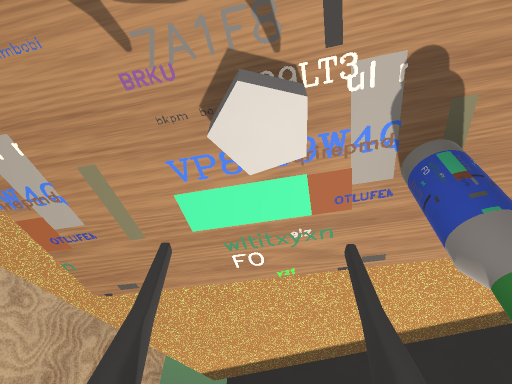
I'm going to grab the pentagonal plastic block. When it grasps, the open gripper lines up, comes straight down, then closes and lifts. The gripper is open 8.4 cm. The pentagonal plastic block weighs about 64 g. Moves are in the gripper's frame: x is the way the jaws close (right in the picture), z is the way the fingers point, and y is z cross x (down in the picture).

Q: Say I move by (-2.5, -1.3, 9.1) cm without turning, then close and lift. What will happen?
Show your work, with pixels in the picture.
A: Open fingertips: (160, 129) and (283, 130)
Their height above the table: 1.7 cm
Way in: a finger hits the pentagonal plastic block at (283, 130).
Answer: A finger hits the pentagonal plastic block on the way in.

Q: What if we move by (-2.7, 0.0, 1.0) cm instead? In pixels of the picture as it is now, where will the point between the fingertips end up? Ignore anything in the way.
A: (205, 231)

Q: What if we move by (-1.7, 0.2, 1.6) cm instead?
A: (225, 225)

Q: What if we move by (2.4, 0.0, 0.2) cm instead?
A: (306, 244)
